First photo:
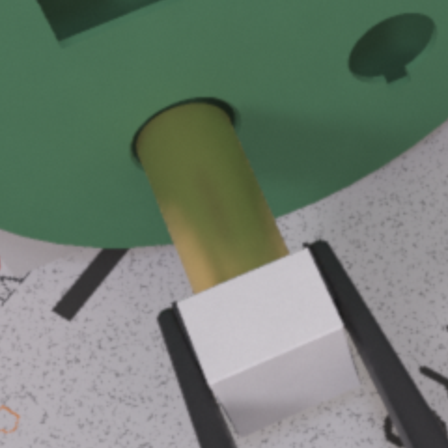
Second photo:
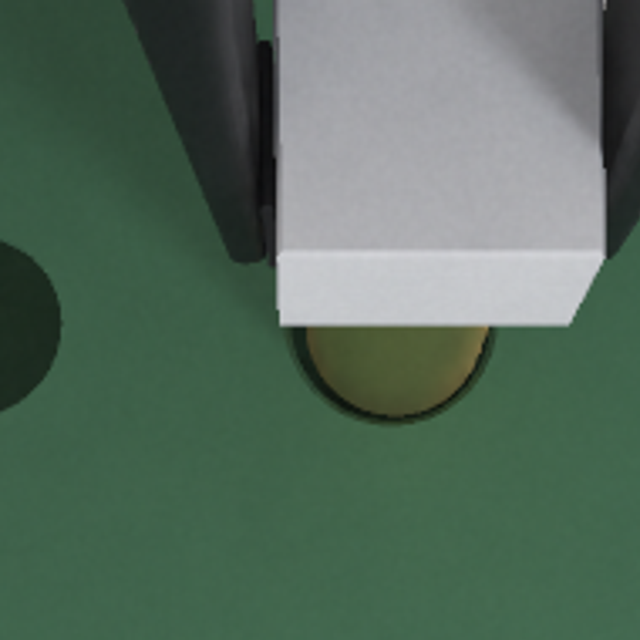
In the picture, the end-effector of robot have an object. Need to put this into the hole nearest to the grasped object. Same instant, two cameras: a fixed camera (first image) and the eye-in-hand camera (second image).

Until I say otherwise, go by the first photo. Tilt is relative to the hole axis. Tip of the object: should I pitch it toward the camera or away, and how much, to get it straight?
Toward, 2°
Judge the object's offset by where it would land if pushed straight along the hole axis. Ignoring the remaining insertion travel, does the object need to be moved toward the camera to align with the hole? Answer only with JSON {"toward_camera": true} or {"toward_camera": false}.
{"toward_camera": false}
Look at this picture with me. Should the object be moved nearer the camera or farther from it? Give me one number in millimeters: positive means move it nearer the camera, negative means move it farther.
-1.3 mm
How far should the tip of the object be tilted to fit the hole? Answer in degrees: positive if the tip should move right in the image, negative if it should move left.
-2°
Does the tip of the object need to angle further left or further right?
Further left
